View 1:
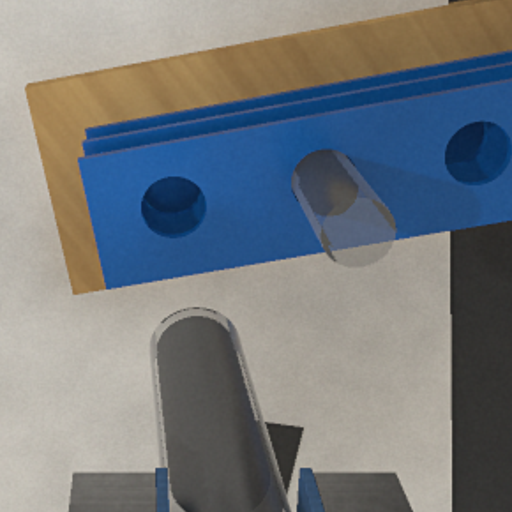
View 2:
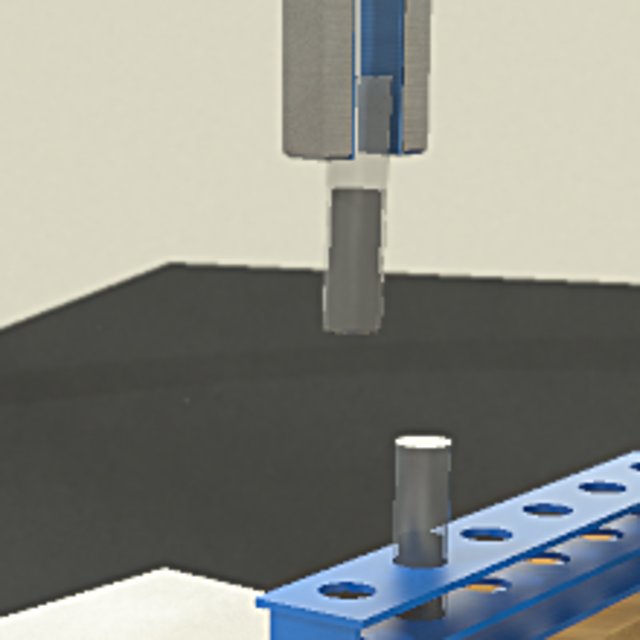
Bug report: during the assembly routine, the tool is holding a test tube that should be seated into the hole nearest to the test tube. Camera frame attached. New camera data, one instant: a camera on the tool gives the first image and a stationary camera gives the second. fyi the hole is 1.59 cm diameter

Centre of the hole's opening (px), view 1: x=173, y=207
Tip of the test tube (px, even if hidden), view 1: x=194, y=346
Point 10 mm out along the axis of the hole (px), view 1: x=175, y=222
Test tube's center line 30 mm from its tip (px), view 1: x=215, y=457
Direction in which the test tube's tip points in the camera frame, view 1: [-0.04, -0.33, 0.94]
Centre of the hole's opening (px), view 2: x=347, y=590
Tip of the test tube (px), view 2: x=351, y=330
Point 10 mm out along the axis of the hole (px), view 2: x=347, y=554
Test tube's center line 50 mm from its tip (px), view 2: x=359, y=126
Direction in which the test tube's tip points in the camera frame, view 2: [-0.04, 0.94, 0.34]
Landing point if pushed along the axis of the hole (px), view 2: x=348, y=589
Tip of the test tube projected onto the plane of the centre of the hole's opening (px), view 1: x=177, y=205
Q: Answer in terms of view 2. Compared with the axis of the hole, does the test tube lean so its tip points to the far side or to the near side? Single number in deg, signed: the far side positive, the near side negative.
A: -1
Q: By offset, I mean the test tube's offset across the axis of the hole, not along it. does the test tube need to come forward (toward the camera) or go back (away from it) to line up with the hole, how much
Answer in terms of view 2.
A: forward, 1.0 mm
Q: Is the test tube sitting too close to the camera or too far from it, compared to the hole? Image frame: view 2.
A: Too far
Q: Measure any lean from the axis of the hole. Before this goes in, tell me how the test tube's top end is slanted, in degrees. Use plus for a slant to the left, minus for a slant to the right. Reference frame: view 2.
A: -2°
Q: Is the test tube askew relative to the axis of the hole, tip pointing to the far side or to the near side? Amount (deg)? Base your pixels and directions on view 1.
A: 0°
